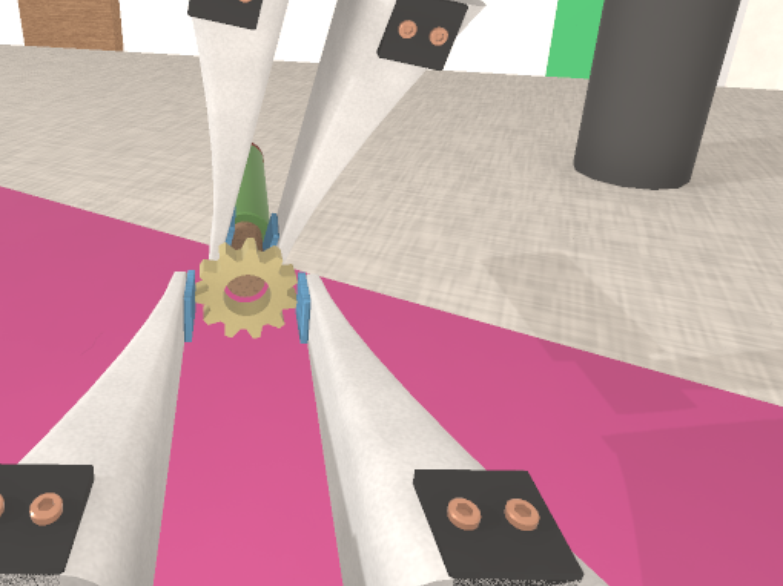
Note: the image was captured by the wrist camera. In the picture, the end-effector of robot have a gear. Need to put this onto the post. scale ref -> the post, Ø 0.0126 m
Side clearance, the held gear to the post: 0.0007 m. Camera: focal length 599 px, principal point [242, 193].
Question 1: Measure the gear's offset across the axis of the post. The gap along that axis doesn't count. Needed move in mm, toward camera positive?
-4.4 mm
